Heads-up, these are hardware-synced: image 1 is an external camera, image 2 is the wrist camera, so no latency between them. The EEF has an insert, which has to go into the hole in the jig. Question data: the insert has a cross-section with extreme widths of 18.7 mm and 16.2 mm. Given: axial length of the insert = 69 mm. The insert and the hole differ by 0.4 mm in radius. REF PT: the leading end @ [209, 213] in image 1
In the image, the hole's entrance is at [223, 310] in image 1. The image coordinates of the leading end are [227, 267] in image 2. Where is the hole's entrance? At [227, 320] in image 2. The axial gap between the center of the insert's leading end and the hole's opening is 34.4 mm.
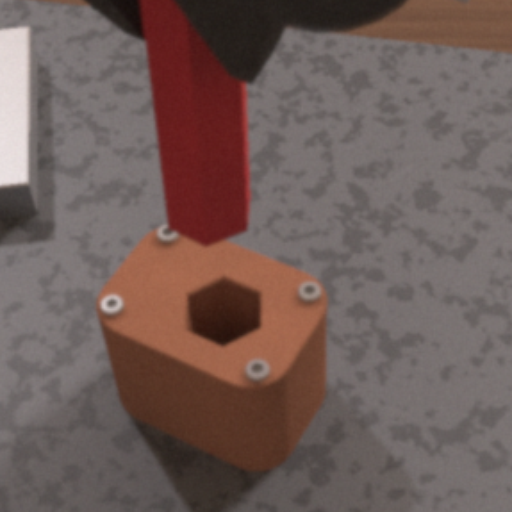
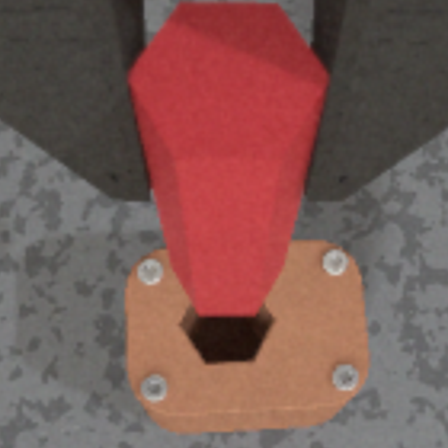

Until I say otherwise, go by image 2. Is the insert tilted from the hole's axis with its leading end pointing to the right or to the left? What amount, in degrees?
0°
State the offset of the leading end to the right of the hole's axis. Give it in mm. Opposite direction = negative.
0
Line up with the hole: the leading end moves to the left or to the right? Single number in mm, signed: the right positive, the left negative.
0
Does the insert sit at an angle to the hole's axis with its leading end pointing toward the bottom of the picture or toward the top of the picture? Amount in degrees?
2° up
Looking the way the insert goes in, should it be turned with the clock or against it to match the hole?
Against it
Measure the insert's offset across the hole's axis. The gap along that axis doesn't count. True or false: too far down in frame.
False
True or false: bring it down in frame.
True
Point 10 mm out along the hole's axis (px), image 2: [227, 308]
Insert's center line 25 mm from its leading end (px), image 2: [227, 222]
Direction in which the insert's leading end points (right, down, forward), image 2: [0.01, 0.26, 0.96]
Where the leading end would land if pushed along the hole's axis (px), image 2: [226, 316]
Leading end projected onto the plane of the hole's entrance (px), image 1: [221, 313]
